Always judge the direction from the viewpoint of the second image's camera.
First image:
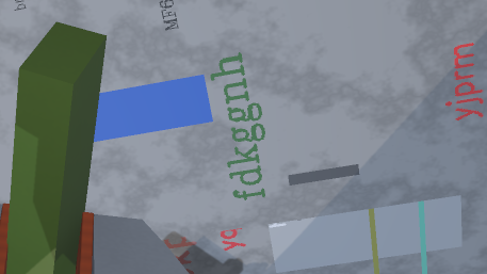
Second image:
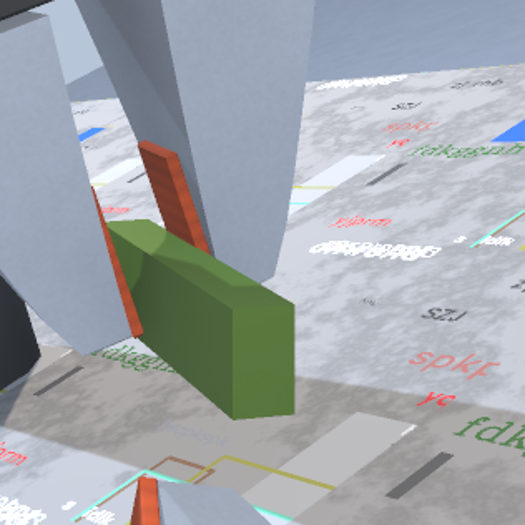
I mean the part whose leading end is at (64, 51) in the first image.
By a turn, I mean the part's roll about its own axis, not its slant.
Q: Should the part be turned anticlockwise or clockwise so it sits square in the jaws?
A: Anticlockwise
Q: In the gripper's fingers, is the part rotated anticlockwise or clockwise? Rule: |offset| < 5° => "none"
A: Clockwise
